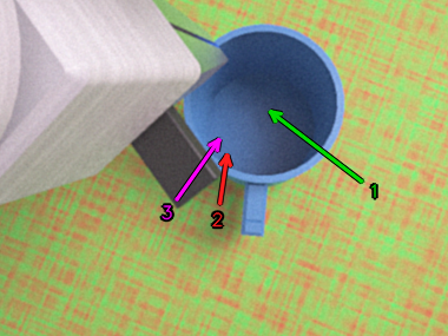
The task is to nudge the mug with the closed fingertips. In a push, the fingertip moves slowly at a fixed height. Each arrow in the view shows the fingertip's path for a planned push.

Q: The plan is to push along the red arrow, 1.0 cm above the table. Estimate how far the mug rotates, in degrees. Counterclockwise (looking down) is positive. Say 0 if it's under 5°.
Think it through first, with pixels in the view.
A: The push goes from (219, 203) to (227, 155).
In the view, it goes mostly up.
The center of mass is at (260, 128). Projected to the push's height, it's at (259, 134).
The push's line passes left of the center of mass.
Pushing up, left of the center of mass, turns it clockwise.
Answer: -17
